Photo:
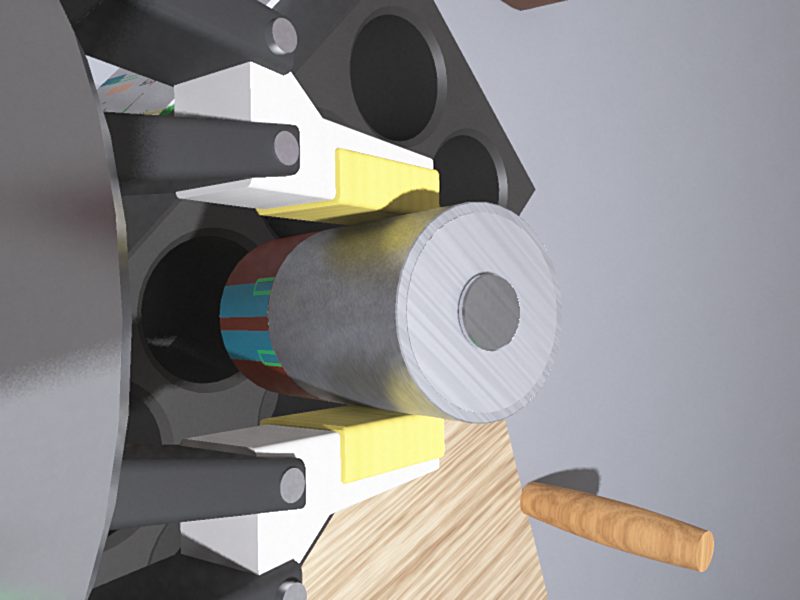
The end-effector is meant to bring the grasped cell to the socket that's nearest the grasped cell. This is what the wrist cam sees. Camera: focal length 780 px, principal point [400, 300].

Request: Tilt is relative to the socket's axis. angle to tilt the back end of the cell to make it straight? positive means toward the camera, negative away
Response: -10°
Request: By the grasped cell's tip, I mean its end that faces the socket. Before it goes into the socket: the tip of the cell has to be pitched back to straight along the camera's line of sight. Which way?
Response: Toward the lens
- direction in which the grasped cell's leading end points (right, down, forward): [-0.58, 0.03, 0.81]
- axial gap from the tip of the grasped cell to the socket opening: 31.0 mm
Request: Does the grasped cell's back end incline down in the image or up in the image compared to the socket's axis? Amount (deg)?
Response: up, 4°
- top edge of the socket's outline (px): [226, 237]
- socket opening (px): [215, 310]
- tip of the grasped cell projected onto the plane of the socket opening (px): [213, 305]
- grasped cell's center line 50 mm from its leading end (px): [440, 313]
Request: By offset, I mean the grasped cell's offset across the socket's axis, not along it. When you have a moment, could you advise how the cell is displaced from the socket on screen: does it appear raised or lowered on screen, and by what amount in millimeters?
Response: Raised, 1.3 mm
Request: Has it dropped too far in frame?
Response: No
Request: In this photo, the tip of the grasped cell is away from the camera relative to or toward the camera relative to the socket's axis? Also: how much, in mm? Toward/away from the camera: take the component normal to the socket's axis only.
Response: toward, 0.6 mm
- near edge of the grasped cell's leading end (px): [219, 306]
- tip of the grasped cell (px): [292, 316]
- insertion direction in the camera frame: [-0.71, -0.07, 0.70]
